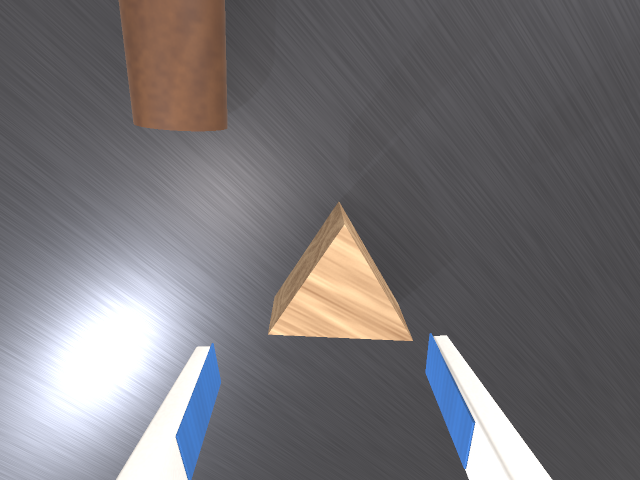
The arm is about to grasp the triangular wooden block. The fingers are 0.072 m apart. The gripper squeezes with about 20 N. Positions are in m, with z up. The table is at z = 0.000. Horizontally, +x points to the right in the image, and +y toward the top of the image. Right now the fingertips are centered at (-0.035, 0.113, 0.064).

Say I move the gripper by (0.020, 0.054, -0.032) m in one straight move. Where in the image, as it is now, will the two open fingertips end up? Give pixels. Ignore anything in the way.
(277, 184) and (473, 176)

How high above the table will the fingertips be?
0.032 m

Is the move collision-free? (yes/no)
yes
